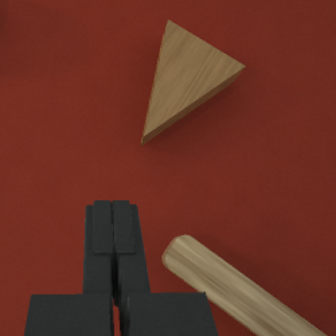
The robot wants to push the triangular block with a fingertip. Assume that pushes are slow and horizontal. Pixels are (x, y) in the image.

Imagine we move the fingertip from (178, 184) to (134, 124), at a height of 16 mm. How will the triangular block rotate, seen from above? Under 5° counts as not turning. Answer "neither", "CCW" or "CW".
CW
